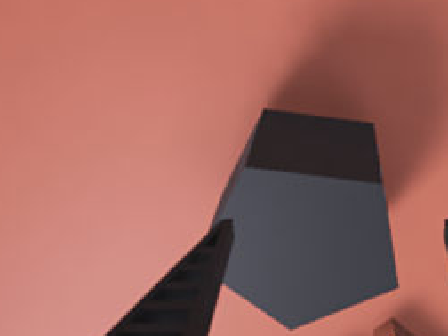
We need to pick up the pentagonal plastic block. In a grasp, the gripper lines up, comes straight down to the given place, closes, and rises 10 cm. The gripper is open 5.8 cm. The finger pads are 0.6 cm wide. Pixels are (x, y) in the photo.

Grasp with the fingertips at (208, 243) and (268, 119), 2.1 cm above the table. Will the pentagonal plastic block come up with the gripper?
Yes.
